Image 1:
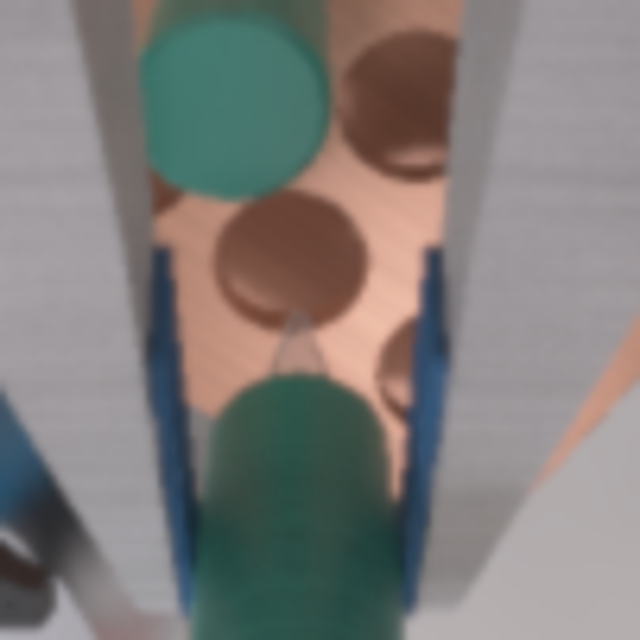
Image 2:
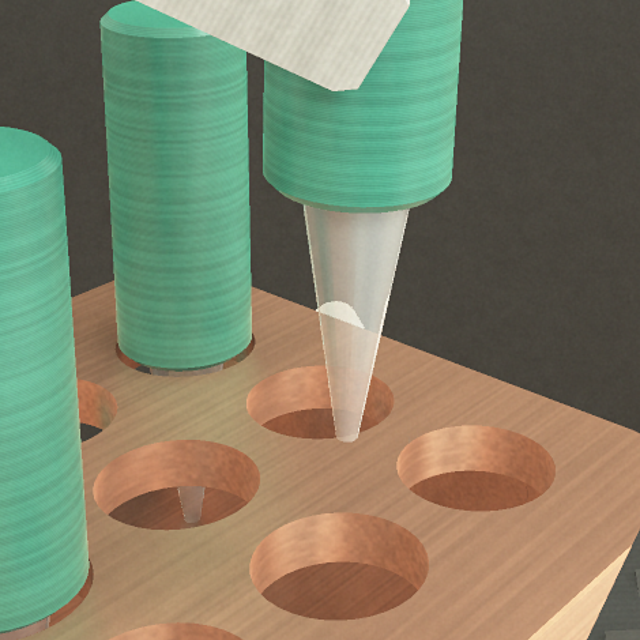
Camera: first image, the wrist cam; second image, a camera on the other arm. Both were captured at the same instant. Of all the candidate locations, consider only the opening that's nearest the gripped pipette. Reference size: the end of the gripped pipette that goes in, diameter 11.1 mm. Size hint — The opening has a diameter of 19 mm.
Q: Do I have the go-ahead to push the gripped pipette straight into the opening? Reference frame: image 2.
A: Yes. It's lined up and straight, so push it straight in.
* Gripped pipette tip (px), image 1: (298, 319)
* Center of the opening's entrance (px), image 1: (291, 263)
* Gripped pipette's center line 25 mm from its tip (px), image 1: (298, 431)
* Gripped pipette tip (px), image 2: (346, 436)
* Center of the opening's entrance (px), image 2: (339, 563)
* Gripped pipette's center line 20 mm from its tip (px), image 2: (354, 259)
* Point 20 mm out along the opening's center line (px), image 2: (340, 396)
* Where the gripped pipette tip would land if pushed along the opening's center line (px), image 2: (346, 558)
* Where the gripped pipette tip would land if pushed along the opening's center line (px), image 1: (298, 268)

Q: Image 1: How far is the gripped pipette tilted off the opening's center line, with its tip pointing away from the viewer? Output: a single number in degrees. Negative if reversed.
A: -2

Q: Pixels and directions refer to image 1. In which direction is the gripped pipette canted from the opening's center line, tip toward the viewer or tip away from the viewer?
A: Toward

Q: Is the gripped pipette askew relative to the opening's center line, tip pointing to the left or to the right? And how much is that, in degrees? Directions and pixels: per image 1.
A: 0 degrees
